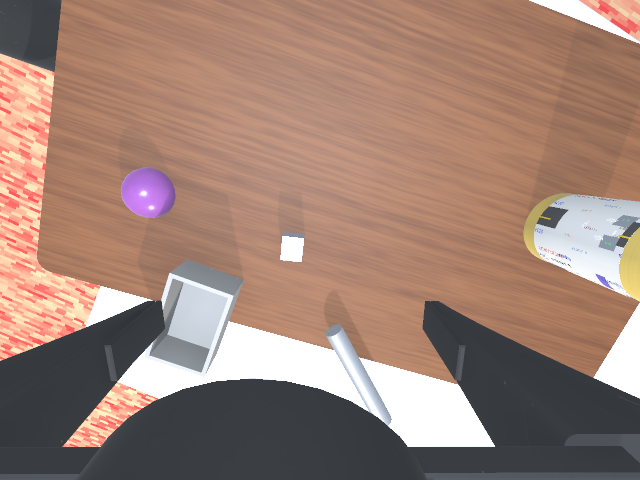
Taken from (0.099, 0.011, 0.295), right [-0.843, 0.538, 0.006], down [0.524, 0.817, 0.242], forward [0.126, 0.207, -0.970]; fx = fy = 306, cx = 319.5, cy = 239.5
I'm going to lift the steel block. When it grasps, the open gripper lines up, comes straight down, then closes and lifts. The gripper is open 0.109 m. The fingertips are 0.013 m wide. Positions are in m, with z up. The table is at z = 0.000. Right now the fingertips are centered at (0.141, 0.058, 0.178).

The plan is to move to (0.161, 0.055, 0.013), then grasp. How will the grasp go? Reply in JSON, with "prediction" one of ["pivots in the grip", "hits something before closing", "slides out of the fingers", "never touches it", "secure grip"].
{"prediction": "secure grip"}
